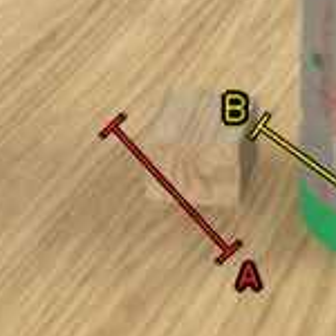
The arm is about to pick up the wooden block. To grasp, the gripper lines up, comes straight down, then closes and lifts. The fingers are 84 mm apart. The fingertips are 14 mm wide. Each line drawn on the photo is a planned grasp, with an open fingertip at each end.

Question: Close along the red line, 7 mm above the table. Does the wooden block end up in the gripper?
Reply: No.
